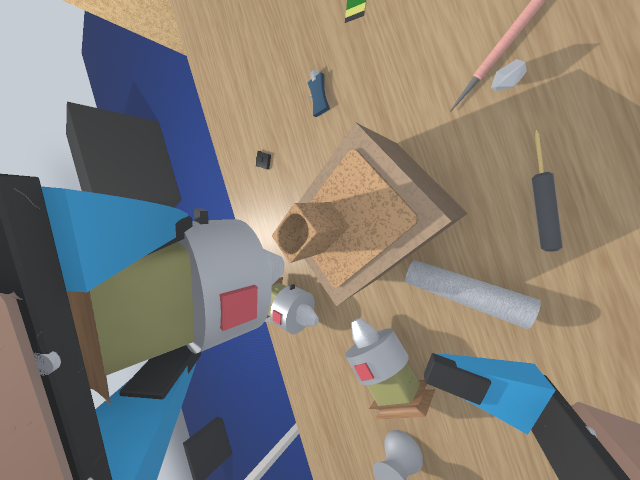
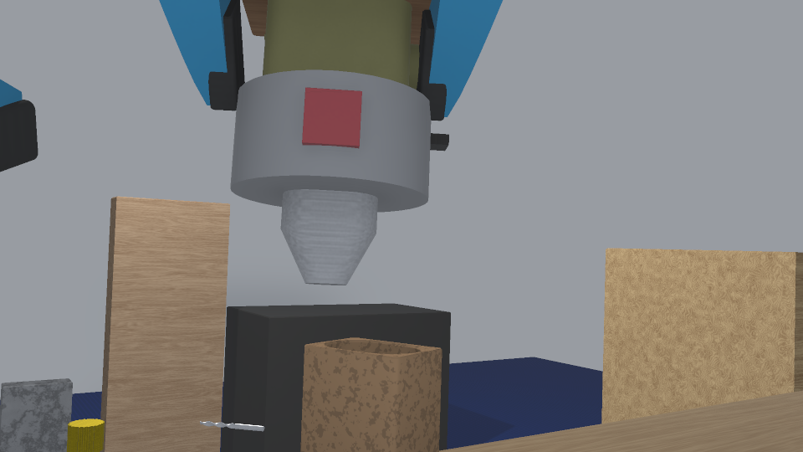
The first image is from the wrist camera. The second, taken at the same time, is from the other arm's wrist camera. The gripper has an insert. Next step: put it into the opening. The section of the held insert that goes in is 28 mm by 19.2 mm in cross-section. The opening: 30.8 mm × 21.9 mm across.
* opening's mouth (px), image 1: (291, 234)
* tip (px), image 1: (280, 265)
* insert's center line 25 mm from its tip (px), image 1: (241, 274)
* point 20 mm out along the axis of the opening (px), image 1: (269, 238)
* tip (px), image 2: (325, 284)
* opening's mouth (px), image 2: (373, 346)
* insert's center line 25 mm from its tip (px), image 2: (330, 199)
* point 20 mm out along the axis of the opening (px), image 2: (375, 280)
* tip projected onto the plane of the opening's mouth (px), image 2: (323, 350)
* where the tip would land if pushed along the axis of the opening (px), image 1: (301, 259)
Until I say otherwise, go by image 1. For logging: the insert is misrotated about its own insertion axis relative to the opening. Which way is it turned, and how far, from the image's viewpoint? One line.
counterclockwise 38 degrees
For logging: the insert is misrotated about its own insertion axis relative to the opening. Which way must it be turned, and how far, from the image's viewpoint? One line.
clockwise 38 degrees
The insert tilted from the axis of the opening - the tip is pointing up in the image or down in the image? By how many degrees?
3° down
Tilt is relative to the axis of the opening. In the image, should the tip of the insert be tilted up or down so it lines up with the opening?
up
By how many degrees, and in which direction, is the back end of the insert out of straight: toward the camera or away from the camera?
5°, away from the camera
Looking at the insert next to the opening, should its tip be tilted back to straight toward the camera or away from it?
Its tip should be tilted back away from the camera.
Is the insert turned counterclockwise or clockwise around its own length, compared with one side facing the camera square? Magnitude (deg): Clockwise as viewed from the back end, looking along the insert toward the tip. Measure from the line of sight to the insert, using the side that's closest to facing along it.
26° clockwise
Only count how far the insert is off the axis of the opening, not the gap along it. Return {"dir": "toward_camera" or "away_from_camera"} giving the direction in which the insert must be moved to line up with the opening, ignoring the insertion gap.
{"dir": "away_from_camera"}
